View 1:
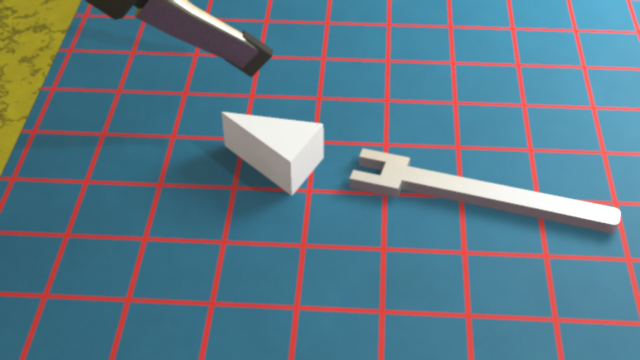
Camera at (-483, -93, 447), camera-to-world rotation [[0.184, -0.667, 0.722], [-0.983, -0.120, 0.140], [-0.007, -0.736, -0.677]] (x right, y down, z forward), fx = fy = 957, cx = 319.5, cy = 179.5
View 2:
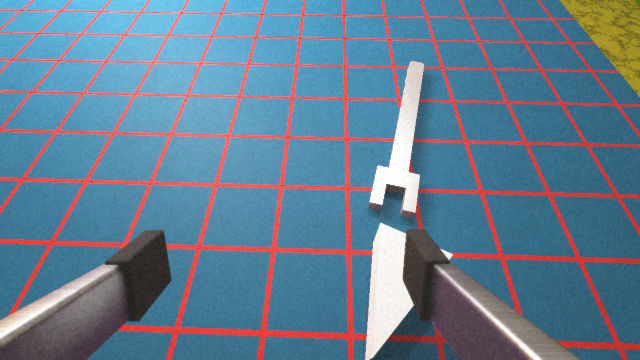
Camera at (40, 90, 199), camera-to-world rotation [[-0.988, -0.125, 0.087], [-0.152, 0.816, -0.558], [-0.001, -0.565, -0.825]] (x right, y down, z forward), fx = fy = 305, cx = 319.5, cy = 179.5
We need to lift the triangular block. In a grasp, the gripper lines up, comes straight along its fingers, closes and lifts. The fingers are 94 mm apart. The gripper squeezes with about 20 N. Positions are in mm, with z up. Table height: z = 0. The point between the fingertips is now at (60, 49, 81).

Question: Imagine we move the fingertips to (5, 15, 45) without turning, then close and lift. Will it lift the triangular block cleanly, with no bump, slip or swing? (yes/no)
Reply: no

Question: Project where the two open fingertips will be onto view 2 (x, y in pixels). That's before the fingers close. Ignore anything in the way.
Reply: (318, 236) and (492, 236)
